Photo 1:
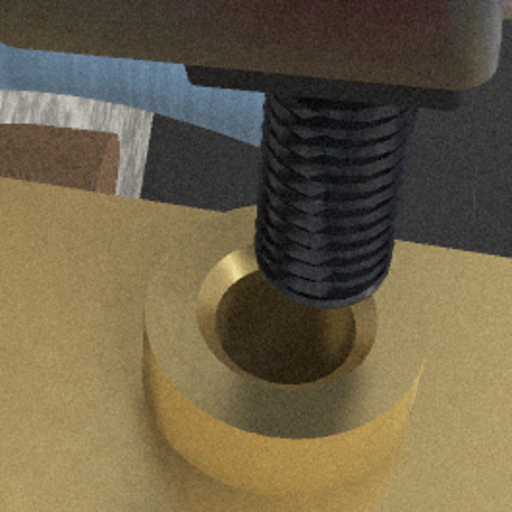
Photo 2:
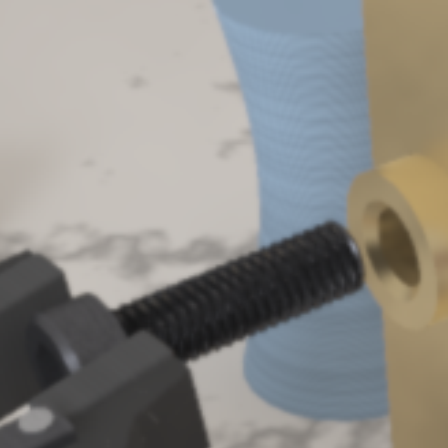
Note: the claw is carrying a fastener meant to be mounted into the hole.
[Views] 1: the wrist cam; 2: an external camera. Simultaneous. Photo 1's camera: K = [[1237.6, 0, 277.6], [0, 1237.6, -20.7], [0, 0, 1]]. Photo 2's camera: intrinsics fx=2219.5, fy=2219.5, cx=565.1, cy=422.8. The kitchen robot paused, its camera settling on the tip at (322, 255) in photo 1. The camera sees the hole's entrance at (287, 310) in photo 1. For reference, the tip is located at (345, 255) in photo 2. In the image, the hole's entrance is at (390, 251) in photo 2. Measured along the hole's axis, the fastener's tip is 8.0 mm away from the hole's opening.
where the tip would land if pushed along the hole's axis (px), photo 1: (312, 315)

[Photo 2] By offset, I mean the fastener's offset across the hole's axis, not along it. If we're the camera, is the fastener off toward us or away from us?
toward us

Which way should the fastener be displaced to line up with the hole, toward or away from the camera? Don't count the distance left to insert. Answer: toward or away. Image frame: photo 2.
away
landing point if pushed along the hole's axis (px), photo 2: (390, 238)

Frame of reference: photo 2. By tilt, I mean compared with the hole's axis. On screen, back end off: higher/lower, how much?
Lower, 2°

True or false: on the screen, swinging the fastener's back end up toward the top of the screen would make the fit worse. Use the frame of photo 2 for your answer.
False
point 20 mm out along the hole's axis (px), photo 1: (311, 152)
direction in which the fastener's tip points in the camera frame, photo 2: [0.79, -0.38, 0.47]
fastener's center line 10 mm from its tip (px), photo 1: (332, 175)
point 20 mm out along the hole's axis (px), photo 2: (277, 293)
